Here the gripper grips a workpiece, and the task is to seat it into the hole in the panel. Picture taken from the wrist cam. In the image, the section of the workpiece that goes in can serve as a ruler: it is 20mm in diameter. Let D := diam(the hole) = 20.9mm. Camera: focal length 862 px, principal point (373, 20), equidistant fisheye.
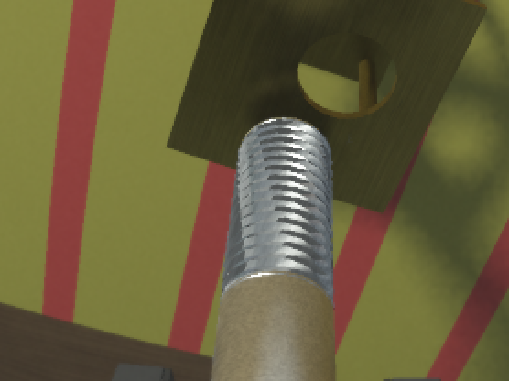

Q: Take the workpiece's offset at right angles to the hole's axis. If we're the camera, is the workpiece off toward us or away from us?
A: away from us
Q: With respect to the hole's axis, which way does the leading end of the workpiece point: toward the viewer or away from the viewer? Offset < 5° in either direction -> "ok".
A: ok
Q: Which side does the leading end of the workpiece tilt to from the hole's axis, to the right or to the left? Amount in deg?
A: Left, 2.0°
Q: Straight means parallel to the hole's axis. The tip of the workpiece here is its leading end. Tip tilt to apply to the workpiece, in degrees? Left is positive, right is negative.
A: -2.0°
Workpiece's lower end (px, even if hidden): (285, 153)
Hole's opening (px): (346, 77)
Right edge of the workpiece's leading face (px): (327, 155)
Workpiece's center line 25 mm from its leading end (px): (280, 228)
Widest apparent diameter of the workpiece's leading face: 85 px
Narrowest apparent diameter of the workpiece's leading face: 69 px
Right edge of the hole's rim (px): (396, 80)
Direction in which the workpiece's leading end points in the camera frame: [-0.05, -0.44, 0.90]
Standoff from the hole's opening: 6.5 mm
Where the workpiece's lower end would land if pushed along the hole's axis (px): (287, 136)
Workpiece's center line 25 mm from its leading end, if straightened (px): (276, 230)
